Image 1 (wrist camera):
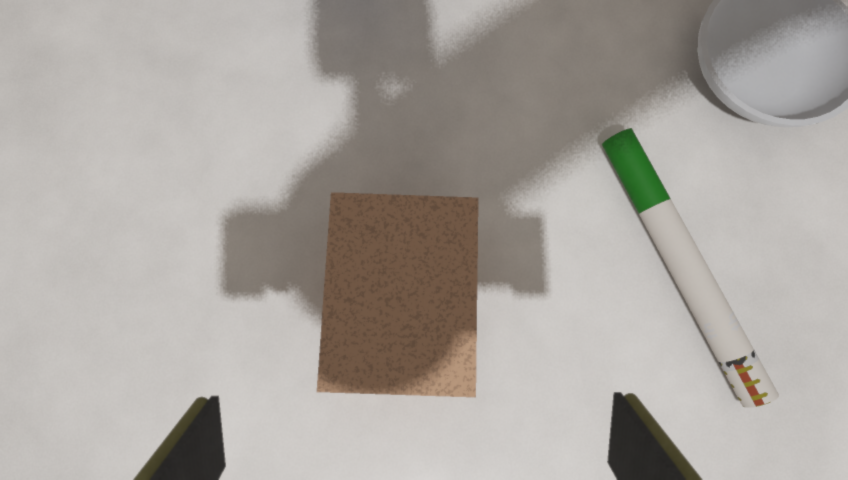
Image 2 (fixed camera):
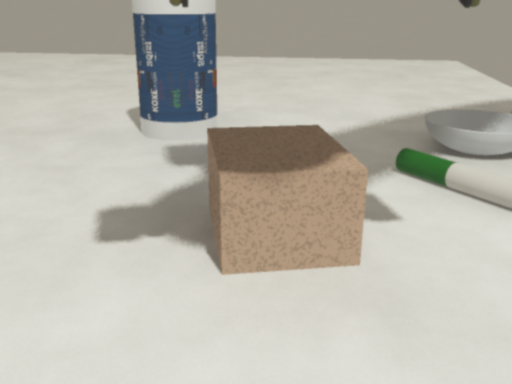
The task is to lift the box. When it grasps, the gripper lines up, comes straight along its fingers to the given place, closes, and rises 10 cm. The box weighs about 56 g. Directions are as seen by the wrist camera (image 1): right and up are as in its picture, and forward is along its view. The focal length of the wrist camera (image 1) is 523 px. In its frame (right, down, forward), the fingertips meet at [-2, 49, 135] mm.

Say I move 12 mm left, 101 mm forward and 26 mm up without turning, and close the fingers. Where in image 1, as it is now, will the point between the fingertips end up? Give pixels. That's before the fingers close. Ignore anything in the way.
[393, 290]

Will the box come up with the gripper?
Yes.
